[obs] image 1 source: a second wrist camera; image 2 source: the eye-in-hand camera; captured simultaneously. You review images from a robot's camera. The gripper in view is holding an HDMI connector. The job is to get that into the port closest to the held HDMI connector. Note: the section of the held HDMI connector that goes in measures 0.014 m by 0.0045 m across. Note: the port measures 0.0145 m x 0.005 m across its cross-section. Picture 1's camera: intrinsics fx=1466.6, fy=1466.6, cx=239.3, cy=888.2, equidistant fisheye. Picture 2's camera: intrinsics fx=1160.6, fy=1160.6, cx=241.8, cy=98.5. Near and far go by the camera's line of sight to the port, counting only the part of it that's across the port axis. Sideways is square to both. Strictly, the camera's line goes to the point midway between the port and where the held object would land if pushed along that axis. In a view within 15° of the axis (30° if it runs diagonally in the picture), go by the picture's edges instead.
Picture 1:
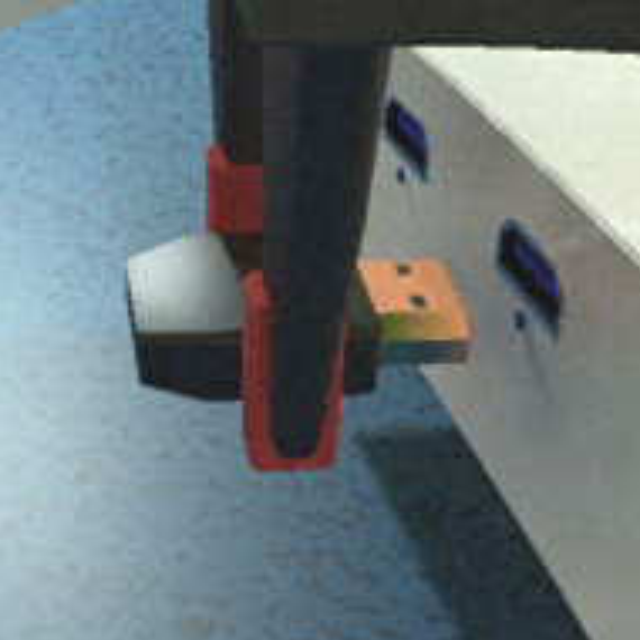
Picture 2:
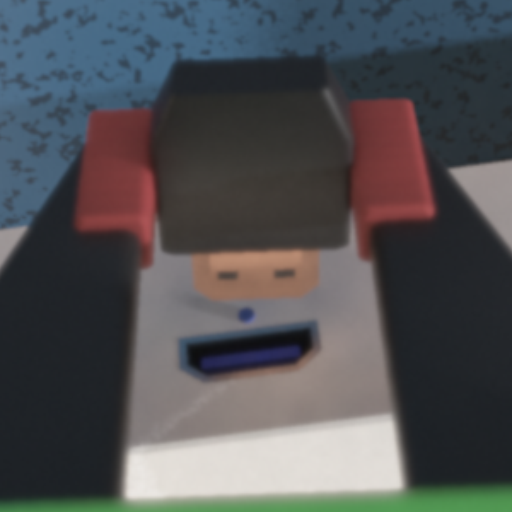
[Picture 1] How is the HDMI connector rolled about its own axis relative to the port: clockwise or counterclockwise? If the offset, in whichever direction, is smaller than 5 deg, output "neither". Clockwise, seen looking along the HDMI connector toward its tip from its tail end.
neither
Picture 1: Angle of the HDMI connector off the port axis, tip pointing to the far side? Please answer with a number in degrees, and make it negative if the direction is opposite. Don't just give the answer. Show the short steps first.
If it were straight, the HDMI connector would be seen about 70° from end-on
It's seen about 75° from end-on
Its tail end leans 75 - 70 = 5° to the far side, so its tip points to the near side
Answer: -5
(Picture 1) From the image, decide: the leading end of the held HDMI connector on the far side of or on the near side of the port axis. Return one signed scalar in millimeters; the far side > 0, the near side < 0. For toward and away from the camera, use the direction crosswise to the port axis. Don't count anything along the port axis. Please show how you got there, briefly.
Picture 1: tip at (453, 304), port at (529, 271)
Picture 2: tip at (256, 285), port at (249, 353)
Let g be the gap along the axis, d the offset away from picture 1's camera, and s the offset downward in picture 1
s ≈ 2.9 mm
In picture 1 it looks 7.4 mm out along the axis: 0.92 g + 0.39 d = 7.4
In picture 2 it looks 2.2 mm across the axis (right is positive): 0.92 d - 0.39 s = 2.2
Solving: g = 6.5 mm, d = 3.6 mm
Answer: 3.6
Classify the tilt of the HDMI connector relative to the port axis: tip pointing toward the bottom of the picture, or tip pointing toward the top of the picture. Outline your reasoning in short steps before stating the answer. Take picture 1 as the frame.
Tip at (453, 304)
30 mm back along its center line: (132, 319)
If it were straight, that would be at (136, 330)
The difference has a component of 10.3 px toward the top of the picture
At about 10.82 px/mm, that's 10.3 / 10.82 = 1.0 mm
Its tail end leans asin(1.0 / 30) = 2° that way, so its tip points toward the bottom of the picture
Answer: Down
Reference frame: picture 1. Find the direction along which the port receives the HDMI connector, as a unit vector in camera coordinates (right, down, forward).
[0.97, -0.16, 0.16]
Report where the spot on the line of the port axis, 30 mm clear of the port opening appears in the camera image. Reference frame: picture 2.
(212, 162)
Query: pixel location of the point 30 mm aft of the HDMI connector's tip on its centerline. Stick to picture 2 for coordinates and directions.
(249, 75)
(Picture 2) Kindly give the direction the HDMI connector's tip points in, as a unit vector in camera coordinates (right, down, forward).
[0.03, 0.77, 0.63]
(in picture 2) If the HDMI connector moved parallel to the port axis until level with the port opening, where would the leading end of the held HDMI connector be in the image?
(263, 321)
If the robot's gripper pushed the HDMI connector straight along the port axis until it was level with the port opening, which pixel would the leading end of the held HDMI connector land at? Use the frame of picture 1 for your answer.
(516, 301)
